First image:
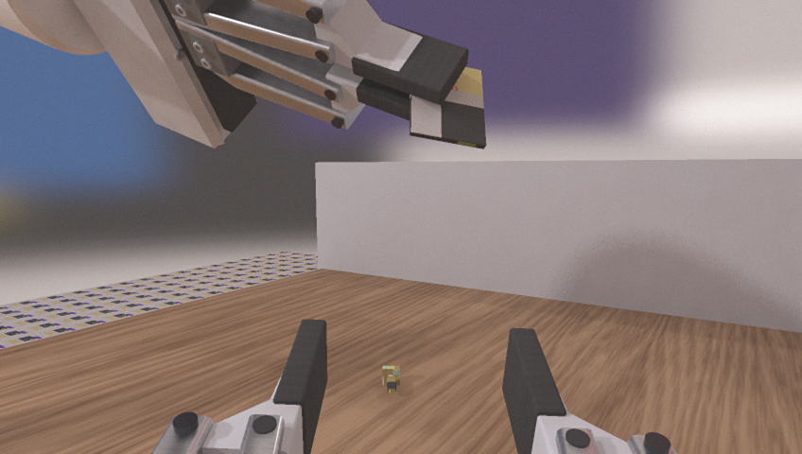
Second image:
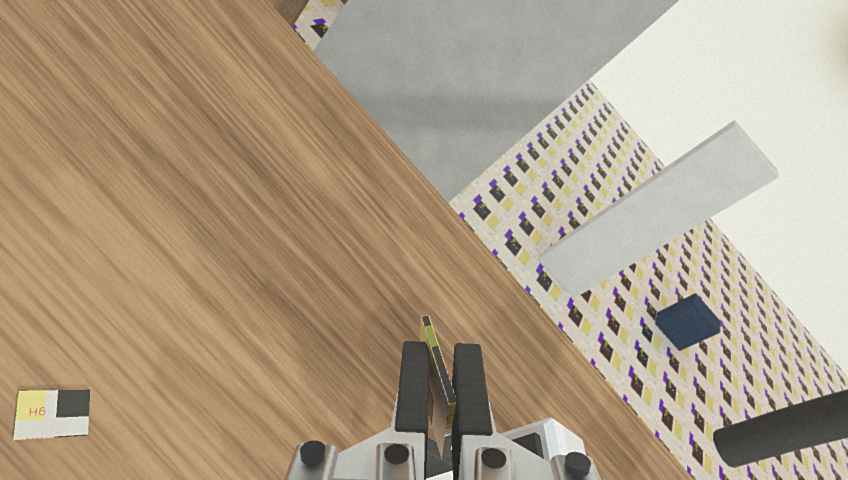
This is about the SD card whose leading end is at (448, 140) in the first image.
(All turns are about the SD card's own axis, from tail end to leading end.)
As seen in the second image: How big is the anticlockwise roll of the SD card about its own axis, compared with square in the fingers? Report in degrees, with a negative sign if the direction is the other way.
+17
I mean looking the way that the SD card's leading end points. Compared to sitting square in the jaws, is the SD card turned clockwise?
no
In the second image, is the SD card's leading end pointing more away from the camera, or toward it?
away
